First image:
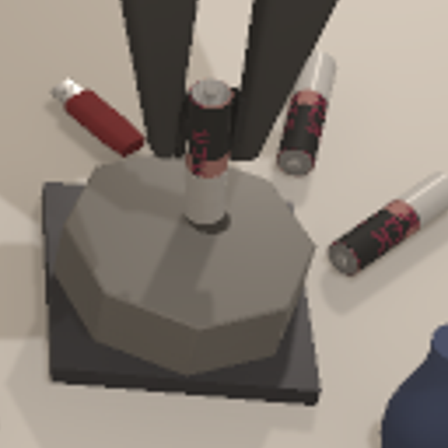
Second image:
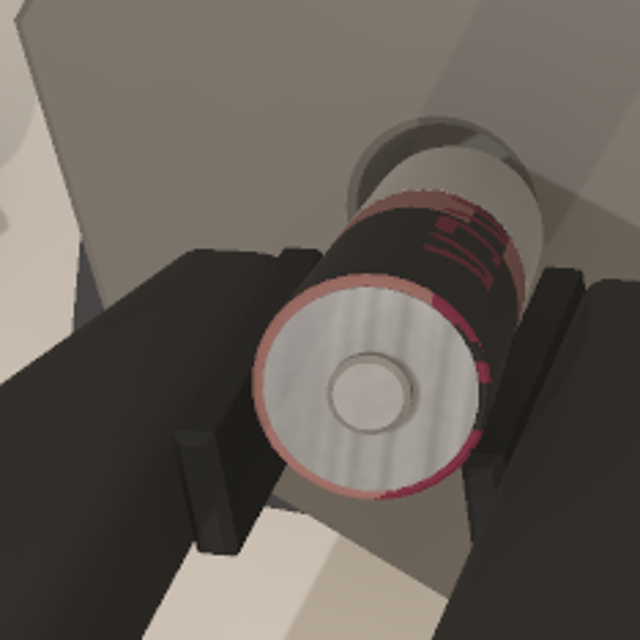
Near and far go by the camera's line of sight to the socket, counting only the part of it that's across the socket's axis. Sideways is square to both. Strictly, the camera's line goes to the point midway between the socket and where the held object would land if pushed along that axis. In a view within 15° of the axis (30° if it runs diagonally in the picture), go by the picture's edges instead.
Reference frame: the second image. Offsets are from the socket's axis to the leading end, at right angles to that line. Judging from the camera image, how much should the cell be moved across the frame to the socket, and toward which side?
1.2 mm toward the left

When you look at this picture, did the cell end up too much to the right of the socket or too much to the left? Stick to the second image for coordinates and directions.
right

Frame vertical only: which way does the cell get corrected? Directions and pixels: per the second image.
Toward the top

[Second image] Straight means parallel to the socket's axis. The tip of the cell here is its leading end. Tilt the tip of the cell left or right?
Right
